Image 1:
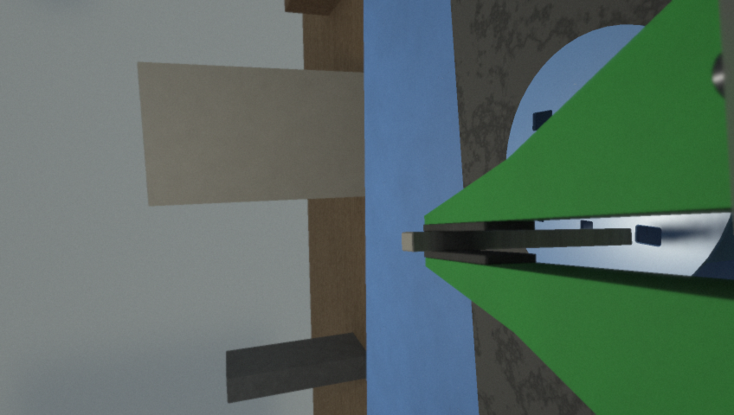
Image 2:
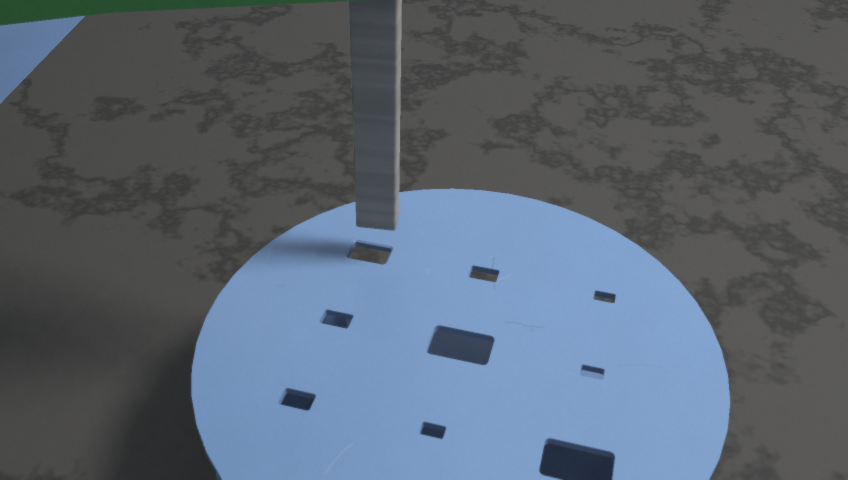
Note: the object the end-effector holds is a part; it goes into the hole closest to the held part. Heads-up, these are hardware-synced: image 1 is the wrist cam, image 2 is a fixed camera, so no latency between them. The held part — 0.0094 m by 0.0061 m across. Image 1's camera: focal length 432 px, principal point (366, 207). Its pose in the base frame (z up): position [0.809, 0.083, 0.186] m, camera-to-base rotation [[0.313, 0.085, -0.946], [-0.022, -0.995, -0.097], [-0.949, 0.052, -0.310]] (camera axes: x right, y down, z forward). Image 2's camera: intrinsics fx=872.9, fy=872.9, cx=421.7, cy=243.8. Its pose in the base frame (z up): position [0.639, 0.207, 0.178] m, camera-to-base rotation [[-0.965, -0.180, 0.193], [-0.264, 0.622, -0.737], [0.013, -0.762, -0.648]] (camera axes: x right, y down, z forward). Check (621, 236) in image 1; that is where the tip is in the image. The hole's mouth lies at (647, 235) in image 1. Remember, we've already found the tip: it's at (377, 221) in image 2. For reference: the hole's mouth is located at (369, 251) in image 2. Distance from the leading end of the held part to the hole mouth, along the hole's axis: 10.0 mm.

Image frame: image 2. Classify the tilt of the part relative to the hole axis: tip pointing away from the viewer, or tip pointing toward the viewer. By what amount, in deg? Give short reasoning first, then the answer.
If it were straight, the part would be seen about 51° from end-on
It's seen about 48° from end-on
Its tail end leans 51 - 48 = 3° toward the viewer, so its tip points away from the viewer
So: Away, 3°
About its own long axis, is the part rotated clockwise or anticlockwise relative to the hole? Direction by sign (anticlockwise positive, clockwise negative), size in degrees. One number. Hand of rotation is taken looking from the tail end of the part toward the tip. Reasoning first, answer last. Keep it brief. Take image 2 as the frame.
Across its tip, its midline runs from (359, 219) to (395, 223)
Matched to the hole, that would run from (360, 217) to (395, 225)
So it's rolled about 8° anticlockwise
So: 8
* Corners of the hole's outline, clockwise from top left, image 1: (636, 225), (660, 228), (660, 246), (635, 241)
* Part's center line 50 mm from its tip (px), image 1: (503, 239)
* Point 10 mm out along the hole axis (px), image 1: (627, 237)
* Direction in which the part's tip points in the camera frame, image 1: [0.96, 0.00, 0.29]
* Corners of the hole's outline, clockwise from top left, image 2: (354, 240), (392, 247), (384, 263), (346, 256)
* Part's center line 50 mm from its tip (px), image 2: (375, 32)
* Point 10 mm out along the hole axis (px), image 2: (368, 219)
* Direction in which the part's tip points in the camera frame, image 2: [-0.03, 0.72, 0.69]
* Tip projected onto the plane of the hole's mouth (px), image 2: (378, 253)
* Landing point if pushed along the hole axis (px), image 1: (642, 234)
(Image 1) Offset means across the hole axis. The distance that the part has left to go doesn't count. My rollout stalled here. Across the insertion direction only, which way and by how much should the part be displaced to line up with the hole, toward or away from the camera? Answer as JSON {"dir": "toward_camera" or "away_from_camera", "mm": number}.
{"dir": "toward_camera", "mm": 2.3}
